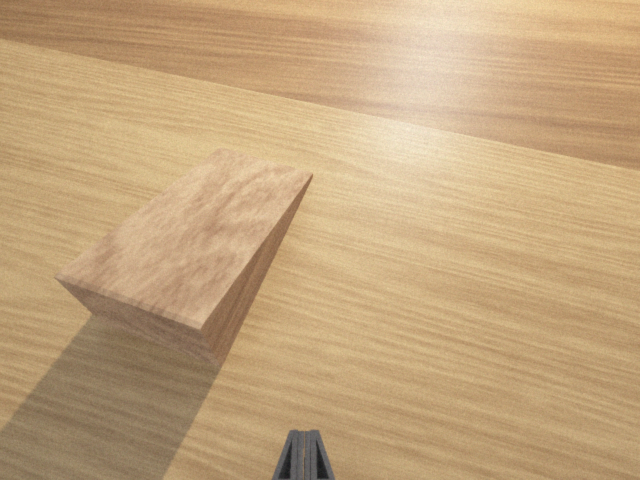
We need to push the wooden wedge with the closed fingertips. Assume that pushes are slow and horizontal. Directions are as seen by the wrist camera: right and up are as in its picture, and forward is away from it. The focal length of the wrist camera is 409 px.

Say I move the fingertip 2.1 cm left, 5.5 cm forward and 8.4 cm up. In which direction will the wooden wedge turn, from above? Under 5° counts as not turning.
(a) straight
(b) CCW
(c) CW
b

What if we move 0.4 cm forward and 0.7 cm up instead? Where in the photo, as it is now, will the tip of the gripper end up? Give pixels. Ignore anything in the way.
(304, 417)

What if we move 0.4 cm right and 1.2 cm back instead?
(314, 468)

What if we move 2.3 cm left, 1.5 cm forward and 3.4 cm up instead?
(241, 329)
